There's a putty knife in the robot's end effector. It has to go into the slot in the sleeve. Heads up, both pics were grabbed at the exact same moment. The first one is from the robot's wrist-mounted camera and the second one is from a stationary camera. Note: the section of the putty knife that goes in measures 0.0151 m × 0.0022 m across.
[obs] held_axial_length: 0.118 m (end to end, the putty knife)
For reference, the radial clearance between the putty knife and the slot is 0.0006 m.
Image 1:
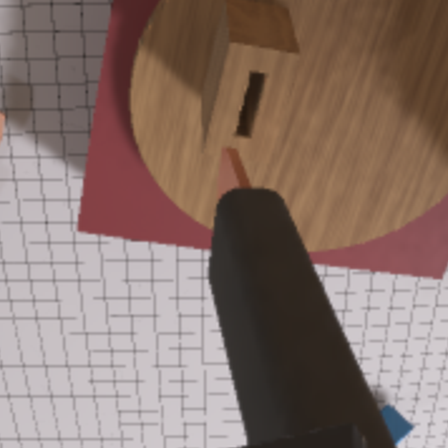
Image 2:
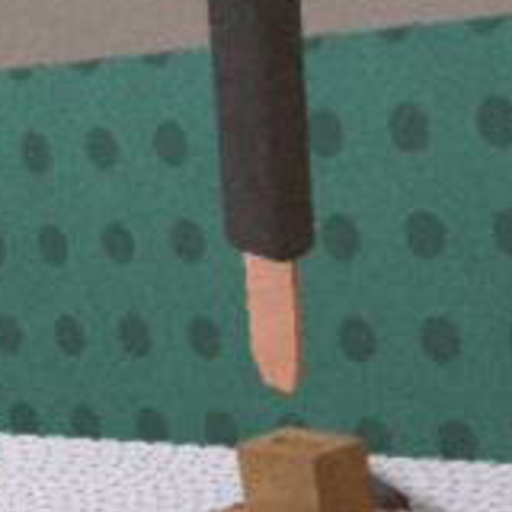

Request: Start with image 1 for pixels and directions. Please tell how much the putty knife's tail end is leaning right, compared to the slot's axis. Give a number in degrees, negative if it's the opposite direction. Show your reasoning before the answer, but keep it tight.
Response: Leading end at (222,167)
50 mm back along its center line: (259,281)
If it were straight, that would be at (235,329)
The difference has a component of 29.6 px right
At about 5.97 px/mm, that's 29.6 / 5.97 = 5.0 mm
Its tail end leans asin(5.0 / 50) = 6° that way, so its leading end points left
Answer: +6
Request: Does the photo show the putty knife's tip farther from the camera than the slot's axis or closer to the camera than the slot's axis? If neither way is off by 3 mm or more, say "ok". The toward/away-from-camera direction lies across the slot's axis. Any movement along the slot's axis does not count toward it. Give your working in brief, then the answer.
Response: Image 1: leading end at (222,167), slot at (250,105)
Image 2: leading end at (279,387), slot at (299,441)
Let g be the gap along the axis, d the offset away from image 1's camera, and s the offset to the right in image 1
s ≈ -7.5 mm
In image 1 it looks 12.3 mm out along the axis: 0.5 g + 0.87 d + 0.03 s = 12.3
In image 2 it looks 13.0 mm out along the axis: 0.97 g + 0.14 d - 0.2 s = 13.0
Solving: g = 10.7 mm, d = 8.3 mm
Answer: farther
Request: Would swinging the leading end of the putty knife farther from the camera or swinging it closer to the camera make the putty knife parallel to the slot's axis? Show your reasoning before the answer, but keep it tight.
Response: If it were straight, the putty knife would be seen about 34° from end-on
It's seen about 23° from end-on
Its tail end leans 34 - 23 = 11° closer to the camera, so its leading end points farther from the camera
Answer: closer
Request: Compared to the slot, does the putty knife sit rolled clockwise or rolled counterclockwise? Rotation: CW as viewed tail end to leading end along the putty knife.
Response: counterclockwise
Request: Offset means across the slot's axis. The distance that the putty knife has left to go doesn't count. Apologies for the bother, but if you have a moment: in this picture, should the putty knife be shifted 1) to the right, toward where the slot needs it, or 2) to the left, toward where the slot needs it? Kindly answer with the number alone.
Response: 1
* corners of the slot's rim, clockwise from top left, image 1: (251,71), (266,74), (249,137), (235,135)
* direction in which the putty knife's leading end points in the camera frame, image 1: [-0.20, -0.37, 0.91]
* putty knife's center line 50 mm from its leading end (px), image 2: (265,179)
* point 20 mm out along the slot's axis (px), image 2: (284,356)
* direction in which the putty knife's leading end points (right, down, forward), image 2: [0.07, 0.92, 0.38]
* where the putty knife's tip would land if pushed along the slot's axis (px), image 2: (287,431)
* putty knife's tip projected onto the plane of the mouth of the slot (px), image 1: (220,141)
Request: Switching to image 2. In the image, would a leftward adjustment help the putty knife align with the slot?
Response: No
